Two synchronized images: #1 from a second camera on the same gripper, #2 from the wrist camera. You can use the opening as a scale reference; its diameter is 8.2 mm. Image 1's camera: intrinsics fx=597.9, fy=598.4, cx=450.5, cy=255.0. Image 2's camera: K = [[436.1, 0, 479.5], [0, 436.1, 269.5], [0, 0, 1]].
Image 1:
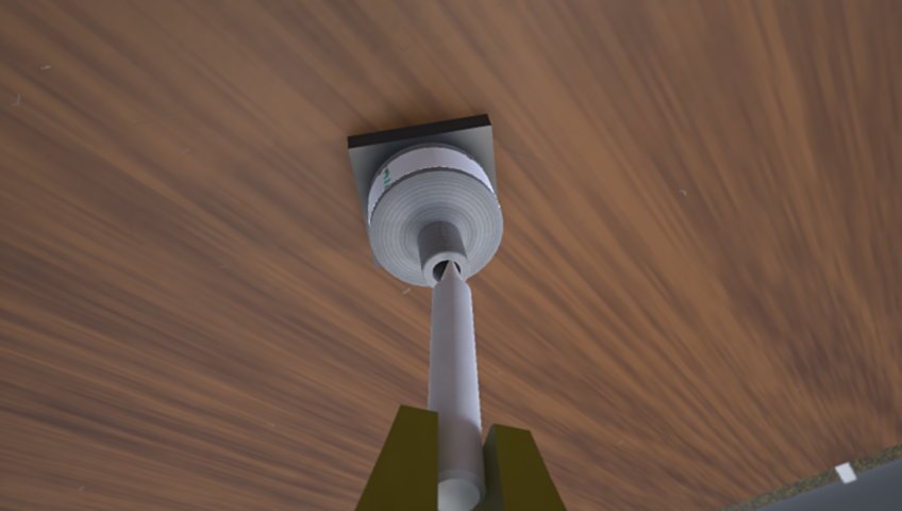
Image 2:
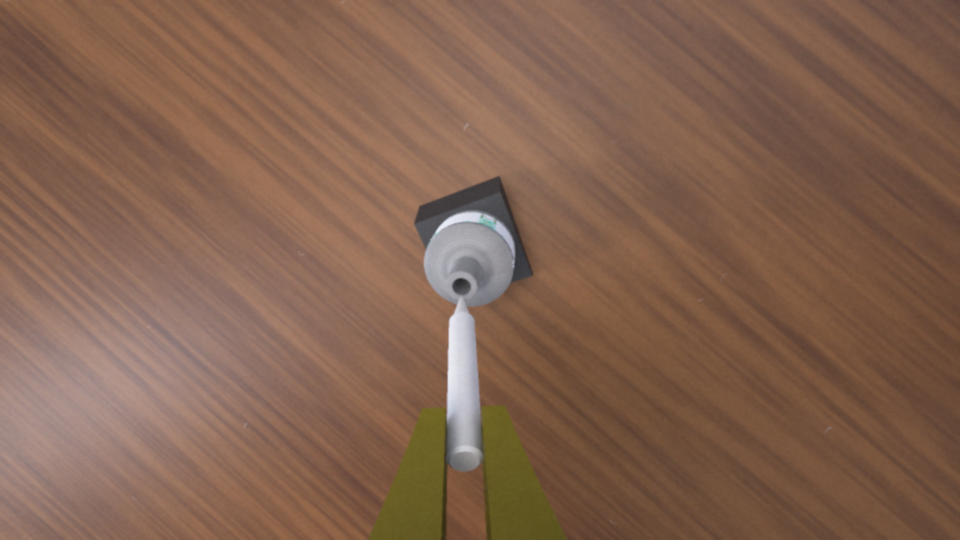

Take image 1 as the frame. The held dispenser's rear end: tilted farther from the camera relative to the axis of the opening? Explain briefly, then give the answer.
Tip at (451, 262)
50 mm back along its center line: (453, 376)
If it were straight, that would be at (483, 395)
The difference has a component of 23.5 px closer to the camera
At about 3.42 px/mm, that's 23.5 / 3.42 = 6.9 mm
Its rear end leans asin(6.9 / 50) = 8° that way, so its tip points farther from the camera
=> No

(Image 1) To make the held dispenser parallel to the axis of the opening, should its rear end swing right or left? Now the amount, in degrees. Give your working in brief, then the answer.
Tip at (451, 262)
50 mm back along its center line: (453, 376)
If it were straight, that would be at (483, 395)
The difference has a component of 25.0 px left
At about 4.86 px/mm, that's 25.0 / 4.86 = 5.1 mm
Its rear end leans asin(5.1 / 50) = 6° that way, so its tip points right
=> 6 deg right

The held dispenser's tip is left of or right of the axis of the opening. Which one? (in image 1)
Right

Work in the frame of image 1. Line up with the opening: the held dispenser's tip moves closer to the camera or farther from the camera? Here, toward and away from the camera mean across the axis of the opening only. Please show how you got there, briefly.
Image 1: tip at (451, 262), opening at (446, 271)
Image 2: tip at (461, 298), opening at (461, 286)
Let g be the gap along the axis, d the offset away from image 1's camera, and s the offset to the right in image 1
s ≈ 1.9 mm
In image 1 it looks -2.2 mm out along the axis: 0.58 g + 0.81 d - 0.01 s = -2.2
In image 2 it looks 4.8 mm out along the axis: 0.46 g - 0.65 d + 0.61 s = 4.8
Solving: g = 2.0 mm, d = -4.2 mm
=> Farther
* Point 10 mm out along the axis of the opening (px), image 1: (451, 292)
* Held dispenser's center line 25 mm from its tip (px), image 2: (462, 334)
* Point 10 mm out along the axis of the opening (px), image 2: (458, 297)
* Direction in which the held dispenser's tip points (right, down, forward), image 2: [-0.05, -0.47, 0.88]
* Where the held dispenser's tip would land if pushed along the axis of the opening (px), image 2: (462, 296)
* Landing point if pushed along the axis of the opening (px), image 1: (450, 258)

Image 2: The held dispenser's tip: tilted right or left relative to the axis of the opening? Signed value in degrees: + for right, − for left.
-10

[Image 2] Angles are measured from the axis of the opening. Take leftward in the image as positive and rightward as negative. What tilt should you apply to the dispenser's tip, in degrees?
-10°
